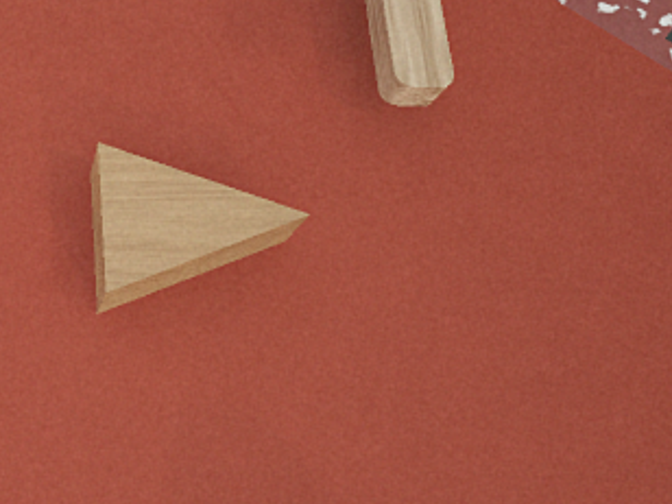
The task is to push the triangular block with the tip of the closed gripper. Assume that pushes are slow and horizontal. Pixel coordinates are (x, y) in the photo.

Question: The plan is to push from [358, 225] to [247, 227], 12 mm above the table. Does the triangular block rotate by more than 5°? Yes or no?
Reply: No

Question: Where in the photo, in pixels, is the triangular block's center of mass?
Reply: [164, 228]

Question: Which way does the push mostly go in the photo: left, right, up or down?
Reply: left
